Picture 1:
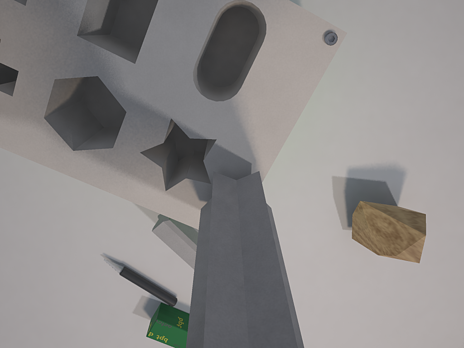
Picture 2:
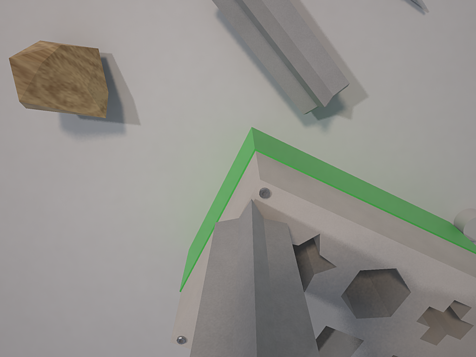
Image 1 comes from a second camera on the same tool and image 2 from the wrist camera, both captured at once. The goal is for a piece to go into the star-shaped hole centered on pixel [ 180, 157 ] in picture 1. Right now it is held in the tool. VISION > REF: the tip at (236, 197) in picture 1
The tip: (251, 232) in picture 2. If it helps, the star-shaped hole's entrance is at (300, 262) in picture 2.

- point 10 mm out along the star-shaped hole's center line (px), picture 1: (178, 164)
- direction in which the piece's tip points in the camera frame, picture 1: [-0.02, -0.44, 0.90]
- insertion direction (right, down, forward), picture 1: [0.00, -0.38, 0.92]
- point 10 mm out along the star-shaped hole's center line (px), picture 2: (303, 273)
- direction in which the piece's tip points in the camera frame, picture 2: [0.02, -0.32, 0.95]
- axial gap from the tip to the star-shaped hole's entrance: 2.6 mm
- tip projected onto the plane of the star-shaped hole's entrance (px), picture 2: (250, 229)
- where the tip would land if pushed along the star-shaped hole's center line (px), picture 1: (236, 195)
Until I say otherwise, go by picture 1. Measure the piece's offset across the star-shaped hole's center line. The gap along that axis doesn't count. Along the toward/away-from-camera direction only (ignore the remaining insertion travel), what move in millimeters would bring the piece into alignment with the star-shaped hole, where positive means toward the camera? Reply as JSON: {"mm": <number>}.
{"mm": 16.4}
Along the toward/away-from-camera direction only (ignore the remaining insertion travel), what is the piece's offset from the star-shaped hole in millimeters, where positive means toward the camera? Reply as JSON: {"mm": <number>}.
{"mm": -16.4}
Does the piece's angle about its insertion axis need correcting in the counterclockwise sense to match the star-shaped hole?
No.
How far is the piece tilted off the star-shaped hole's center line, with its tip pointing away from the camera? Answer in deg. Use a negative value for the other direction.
-3.4
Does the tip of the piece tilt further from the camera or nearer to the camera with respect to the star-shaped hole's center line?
nearer
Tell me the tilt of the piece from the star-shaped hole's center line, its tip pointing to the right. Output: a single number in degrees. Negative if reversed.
-2.0
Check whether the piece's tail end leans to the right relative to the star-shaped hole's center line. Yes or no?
yes
